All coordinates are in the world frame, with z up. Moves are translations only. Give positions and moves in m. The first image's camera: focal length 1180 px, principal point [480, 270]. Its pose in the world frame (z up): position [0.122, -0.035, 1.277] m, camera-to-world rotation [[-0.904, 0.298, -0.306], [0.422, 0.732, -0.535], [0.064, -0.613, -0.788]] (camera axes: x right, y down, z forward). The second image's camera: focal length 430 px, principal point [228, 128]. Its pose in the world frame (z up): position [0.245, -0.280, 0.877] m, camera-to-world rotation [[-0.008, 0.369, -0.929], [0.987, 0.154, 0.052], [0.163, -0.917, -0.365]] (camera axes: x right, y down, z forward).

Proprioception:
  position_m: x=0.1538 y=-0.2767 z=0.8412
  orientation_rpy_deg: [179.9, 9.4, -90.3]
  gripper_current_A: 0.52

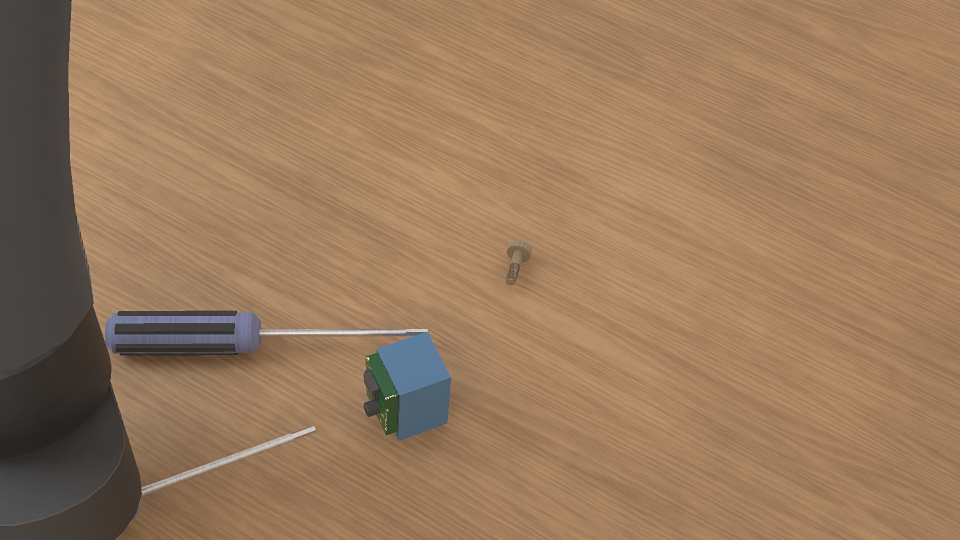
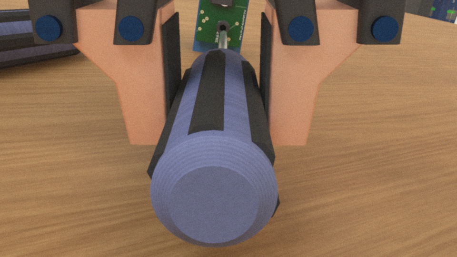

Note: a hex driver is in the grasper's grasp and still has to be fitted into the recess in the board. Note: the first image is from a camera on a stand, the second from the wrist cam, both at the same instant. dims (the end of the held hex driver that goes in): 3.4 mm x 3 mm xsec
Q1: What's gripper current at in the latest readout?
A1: 0.52 A
